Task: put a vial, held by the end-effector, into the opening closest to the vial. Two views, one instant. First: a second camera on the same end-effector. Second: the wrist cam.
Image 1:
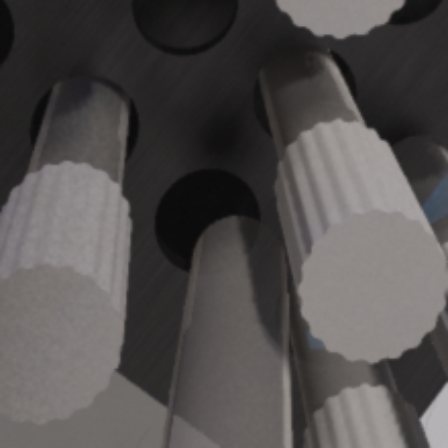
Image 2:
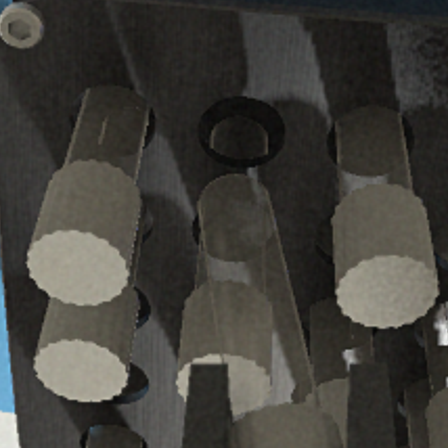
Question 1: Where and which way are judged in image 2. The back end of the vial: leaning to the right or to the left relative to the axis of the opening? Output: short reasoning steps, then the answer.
Leading end at (233, 200)
30 mm back along its center line: (262, 349)
If it were straight, that would be at (223, 351)
The difference has a component of 39.0 px to the right
At about 8.38 px/mm, that's 39.0 / 8.38 = 4.7 mm
Its back end leans asin(4.7 / 30) = 9° that way, so its leading end points to the left
=> Right

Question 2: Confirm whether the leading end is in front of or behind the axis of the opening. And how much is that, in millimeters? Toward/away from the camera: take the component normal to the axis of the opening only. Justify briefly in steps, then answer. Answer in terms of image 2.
Image 2: leading end at (233, 200), opening at (241, 133)
Image 1: leading end at (239, 260), opening at (207, 221)
Let g be the gap along the axis, d the offset away from image 2's camera, and s the offset to the right in image 2
s ≈ -0.6 mm
In image 2 it looks 9.7 mm out along the axis: 0.57 g + 0.82 d = 9.7
In image 1 it looks 3.9 mm out along the axis: 0.54 g - 0.62 d - 0.57 s = 3.9
Solving: g = 11.2 mm, d = 4.0 mm
=> 4.0 mm behind

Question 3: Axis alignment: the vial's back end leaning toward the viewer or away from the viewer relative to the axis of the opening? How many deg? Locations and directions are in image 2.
1° toward
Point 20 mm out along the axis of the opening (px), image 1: (218, 351)
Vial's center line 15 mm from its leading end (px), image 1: (233, 359)
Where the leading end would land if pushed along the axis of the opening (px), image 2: (236, 154)
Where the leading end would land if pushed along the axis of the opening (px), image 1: (231, 198)
